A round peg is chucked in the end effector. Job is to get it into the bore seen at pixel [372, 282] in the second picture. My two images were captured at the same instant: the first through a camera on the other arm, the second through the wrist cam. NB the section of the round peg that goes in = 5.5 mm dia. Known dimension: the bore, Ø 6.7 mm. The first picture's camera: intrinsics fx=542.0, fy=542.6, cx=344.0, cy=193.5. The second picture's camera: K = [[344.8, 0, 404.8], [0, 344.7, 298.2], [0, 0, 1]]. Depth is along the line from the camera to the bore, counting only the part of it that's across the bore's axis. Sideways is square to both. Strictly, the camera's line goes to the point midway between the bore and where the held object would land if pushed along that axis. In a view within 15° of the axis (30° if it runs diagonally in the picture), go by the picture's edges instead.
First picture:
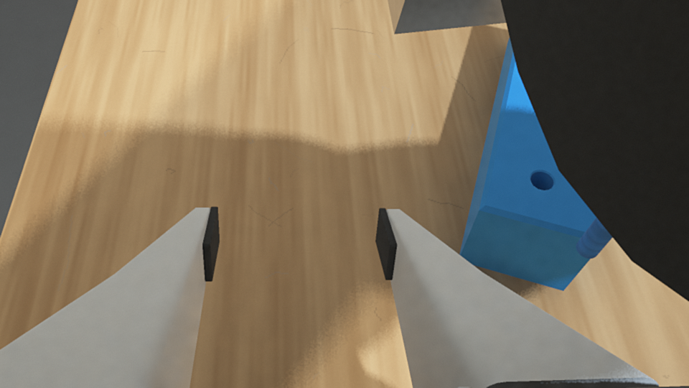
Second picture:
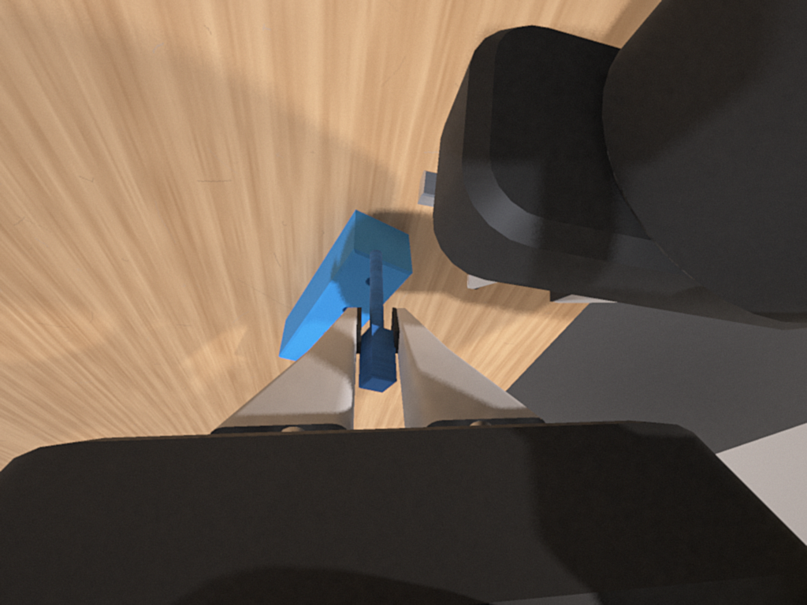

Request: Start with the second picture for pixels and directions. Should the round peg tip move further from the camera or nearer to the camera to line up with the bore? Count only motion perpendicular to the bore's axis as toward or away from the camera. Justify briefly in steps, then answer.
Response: The second picture: leading end at (376, 253), bore at (372, 282)
The first picture: leading end at (586, 249), bore at (542, 180)
Let g be the gap along the axis, d the offset away from the second picture's camera, and s the offset to the right in the second picture
s ≈ 2.0 mm
In the second picture it looks -12.9 mm out along the axis: 0.74 g + 0.67 d = -12.9
In the first picture it looks 17.3 mm across the axis (right is positive): -0.7 d - 0.71 s = 17.3
Solving: g = 6.8 mm, d = -26.7 mm
So: further

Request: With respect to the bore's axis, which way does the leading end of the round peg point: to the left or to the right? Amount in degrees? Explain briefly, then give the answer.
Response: Leading end at (376, 253)
50 mm back along its center line: (377, 348)
If it were straight, that would be at (377, 348)
The difference has a component of 0.0 px to the left
At about 2.78 px/mm, that's 0.0 / 2.78 = 0.0 mm
Its rear end leans asin(0.0 / 50) = 0° that way
So: 0°

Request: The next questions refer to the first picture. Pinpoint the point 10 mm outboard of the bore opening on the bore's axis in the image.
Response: (554, 158)

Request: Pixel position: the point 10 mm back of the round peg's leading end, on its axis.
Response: (602, 229)

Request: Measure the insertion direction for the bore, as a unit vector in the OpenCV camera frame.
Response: [-0.02, 0.56, 0.83]

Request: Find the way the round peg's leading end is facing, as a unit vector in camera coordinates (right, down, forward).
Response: [-0.02, 0.56, 0.83]

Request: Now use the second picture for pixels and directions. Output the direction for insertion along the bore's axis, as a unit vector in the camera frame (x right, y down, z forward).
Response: [-0.06, -0.77, 0.64]

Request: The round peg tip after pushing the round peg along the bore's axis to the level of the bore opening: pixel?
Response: (375, 243)

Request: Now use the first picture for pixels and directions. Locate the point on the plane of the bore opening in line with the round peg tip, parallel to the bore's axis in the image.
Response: (576, 262)

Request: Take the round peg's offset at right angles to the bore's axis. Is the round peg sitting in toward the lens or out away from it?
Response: in

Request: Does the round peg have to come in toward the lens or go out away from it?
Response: out
